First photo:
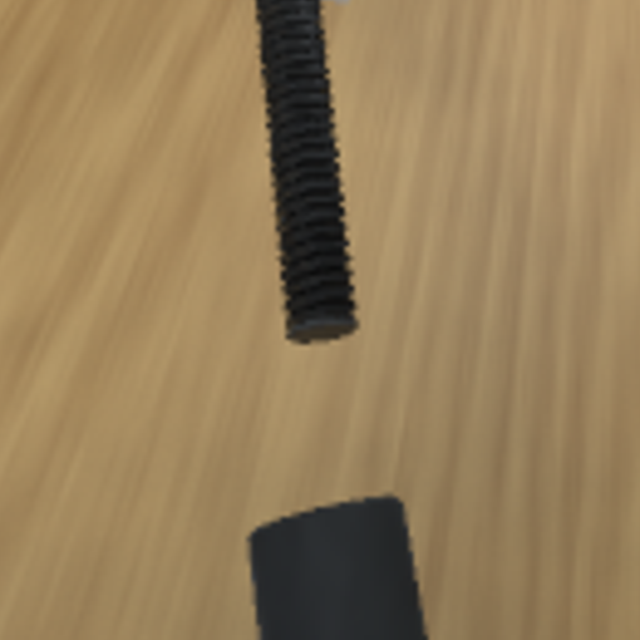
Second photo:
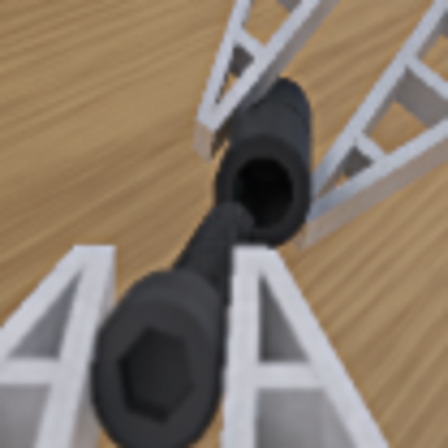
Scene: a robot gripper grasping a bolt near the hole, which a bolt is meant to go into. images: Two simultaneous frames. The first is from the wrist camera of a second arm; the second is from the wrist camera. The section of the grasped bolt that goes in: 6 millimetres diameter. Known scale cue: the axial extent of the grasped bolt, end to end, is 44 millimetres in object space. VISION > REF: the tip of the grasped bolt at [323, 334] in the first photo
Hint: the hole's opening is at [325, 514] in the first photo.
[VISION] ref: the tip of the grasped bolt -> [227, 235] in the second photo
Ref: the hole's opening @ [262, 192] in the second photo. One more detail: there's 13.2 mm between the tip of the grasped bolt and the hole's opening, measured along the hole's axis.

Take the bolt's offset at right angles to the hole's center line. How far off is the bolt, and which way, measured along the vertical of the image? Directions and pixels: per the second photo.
1.4 mm toward the bottom
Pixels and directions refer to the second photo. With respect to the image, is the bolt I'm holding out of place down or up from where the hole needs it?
down
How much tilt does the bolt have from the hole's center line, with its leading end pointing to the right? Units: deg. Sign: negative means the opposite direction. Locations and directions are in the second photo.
+2
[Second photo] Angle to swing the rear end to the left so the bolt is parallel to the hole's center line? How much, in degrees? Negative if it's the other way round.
-2
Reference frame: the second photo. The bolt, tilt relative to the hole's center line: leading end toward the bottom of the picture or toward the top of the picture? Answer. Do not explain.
down
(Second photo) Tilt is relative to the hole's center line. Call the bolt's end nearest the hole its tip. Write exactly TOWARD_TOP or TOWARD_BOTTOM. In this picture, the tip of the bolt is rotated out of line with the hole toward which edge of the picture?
TOWARD_BOTTOM
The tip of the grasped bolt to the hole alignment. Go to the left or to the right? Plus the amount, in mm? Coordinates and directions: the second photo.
3.0 mm right
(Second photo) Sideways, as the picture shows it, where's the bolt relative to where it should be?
Too far left
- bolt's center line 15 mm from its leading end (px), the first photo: [304, 154]
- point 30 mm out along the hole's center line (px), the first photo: [268, 128]
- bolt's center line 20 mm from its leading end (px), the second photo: [202, 284]
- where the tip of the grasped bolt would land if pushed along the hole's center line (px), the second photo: [235, 207]
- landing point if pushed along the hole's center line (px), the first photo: [351, 513]
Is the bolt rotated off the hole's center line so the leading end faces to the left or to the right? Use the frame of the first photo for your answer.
left
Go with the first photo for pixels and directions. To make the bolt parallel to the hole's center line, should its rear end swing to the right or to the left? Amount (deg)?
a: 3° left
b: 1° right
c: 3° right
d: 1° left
a
